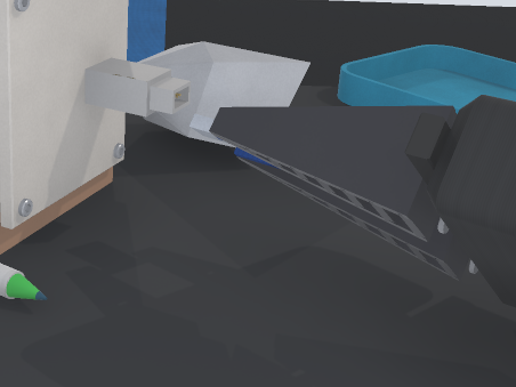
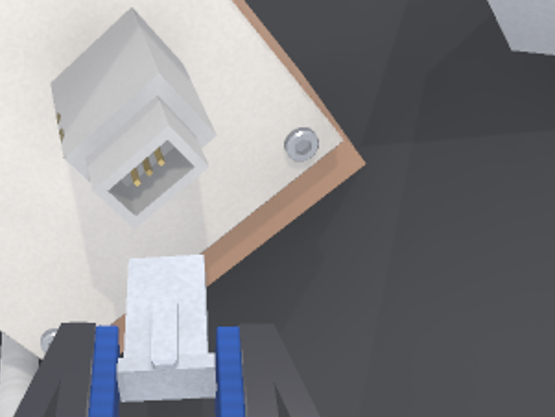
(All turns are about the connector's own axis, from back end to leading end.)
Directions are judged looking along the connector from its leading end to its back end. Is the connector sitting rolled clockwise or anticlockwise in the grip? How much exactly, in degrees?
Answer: clockwise, 5.2 degrees
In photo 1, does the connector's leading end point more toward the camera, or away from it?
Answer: away
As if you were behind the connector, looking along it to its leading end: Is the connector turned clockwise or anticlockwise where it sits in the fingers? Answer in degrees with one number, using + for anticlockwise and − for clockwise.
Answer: 5.2
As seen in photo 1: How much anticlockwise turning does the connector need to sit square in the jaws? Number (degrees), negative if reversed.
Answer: -5.2
